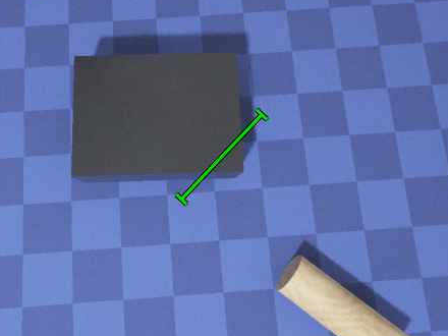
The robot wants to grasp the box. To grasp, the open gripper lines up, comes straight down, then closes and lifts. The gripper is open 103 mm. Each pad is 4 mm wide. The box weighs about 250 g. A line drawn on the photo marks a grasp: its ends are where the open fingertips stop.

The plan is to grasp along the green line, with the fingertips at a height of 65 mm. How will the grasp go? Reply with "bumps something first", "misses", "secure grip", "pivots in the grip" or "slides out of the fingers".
misses
